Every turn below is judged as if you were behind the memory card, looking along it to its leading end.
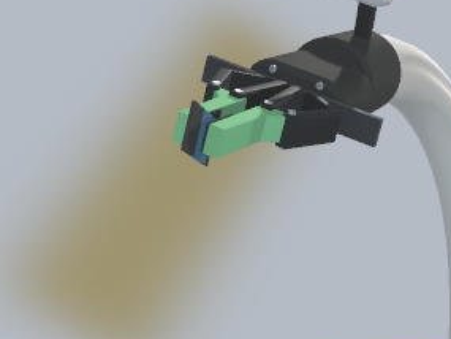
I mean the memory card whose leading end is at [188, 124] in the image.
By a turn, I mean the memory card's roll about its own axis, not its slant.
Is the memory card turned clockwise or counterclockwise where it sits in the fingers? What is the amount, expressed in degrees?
clockwise, 16 degrees
